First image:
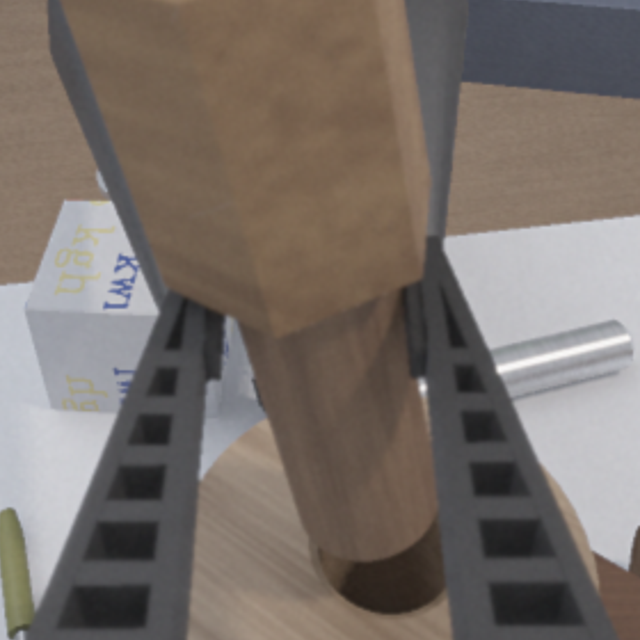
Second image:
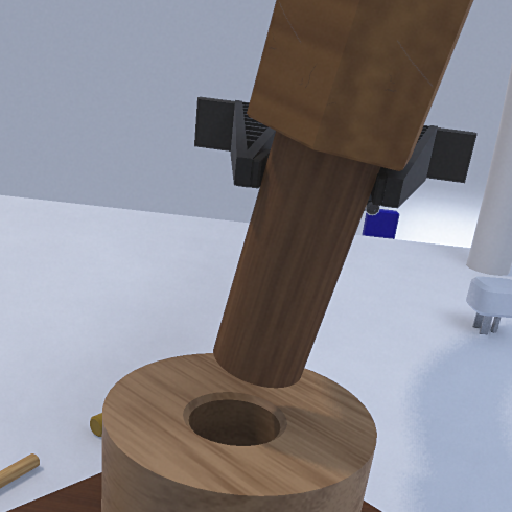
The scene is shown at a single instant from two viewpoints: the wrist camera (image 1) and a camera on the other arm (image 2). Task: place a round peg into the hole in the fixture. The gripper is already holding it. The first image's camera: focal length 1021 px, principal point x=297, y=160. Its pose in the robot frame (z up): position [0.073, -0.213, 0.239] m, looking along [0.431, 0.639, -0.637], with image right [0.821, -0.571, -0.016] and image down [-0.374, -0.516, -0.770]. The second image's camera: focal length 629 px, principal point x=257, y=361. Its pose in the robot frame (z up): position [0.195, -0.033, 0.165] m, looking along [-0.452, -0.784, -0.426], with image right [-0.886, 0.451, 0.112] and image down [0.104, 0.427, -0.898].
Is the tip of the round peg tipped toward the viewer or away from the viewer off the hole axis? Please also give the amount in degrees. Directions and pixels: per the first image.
3 deg toward
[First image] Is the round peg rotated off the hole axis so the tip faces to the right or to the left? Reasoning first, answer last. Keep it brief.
Tip at x=367, y=496
50 mm back along its center line: x=304, y=245
If it were straight, that would be at x=379, y=259
The difference has a component of 76.4 px to the left
At about 8.32 px/mm, that's 76.4 / 8.32 = 9.2 mm
Its back end leans asin(9.2 / 50) = 11° that way, so its tip points to the right
Final answer: Right
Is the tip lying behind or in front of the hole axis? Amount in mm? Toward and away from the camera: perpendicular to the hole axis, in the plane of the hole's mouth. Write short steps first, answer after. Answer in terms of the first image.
The first image: tip at x=367, y=496, hole at x=387, y=542
The second image: tip at x=257, y=360, hole at x=235, y=417
Let g be the gap along the axis, d the offset away from the first image's camera, and s the offset to the right in the first image
s ≈ -3.5 mm
In the first image it looks 6.1 mm out along the axis: 0.5 g + 0.87 d + 0.02 s = 6.1
In the second image it looks 13.6 mm out along the axis: 0.86 g - 0.49 d + 0.11 s = 13.6
Solving: g = 15.3 mm, d = -1.7 mm
Final answer: 1.7 mm in front
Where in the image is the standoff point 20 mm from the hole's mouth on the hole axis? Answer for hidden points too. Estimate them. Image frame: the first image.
x=392, y=470
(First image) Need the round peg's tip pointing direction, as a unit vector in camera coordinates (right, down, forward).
[0.19, 0.80, 0.57]
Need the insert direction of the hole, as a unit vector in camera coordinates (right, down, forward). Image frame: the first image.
[0.02, 0.77, 0.64]
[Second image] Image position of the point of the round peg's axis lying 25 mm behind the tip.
x=290, y=263
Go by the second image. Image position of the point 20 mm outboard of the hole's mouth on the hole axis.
x=243, y=341
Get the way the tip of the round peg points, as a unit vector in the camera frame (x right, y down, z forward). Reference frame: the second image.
[-0.27, 0.83, 0.49]
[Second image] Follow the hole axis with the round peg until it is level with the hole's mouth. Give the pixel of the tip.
x=250, y=417
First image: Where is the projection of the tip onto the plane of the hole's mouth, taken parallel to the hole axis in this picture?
x=364, y=549
